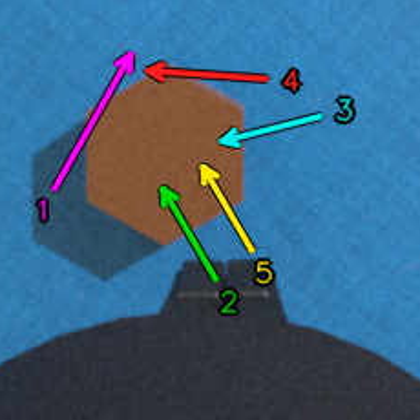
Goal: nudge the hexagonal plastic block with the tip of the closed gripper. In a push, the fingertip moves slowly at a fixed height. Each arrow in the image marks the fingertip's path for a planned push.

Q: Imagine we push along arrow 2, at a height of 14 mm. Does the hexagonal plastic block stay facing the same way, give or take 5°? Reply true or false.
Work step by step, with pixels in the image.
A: The push goes from (215, 279) to (163, 188).
In the image, it goes mostly up.
The center of mass is at (168, 151).
The push's line passes left of the center of mass.
Pushing up, left of the center of mass, turns it clockwise.
Answer: false
